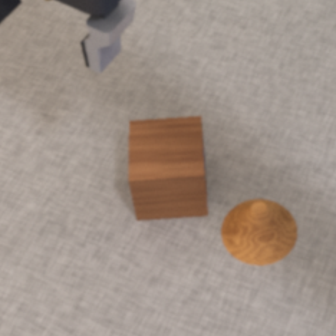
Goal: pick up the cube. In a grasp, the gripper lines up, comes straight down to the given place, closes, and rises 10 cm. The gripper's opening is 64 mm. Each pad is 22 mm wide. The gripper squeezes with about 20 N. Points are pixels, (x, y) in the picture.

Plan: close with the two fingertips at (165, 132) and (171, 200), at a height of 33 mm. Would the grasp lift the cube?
Yes
